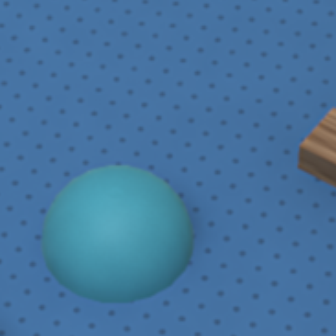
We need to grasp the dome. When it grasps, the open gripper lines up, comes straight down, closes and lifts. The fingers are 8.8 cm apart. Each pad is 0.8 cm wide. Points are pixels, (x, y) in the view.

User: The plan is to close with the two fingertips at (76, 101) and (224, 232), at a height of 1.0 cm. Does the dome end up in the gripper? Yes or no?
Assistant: No
